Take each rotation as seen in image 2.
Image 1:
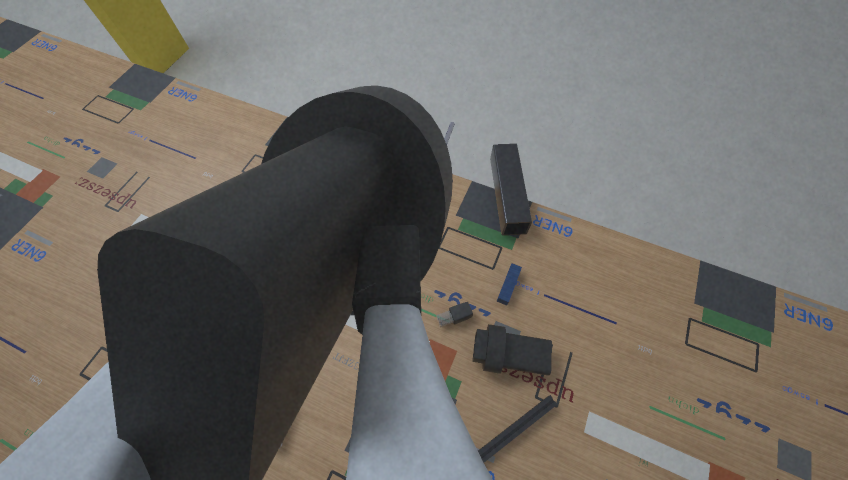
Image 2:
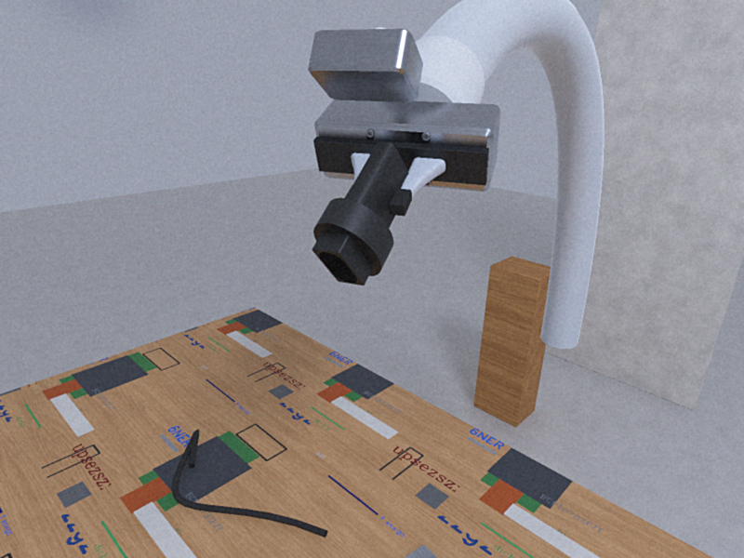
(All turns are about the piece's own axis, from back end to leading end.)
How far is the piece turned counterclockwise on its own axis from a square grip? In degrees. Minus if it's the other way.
16
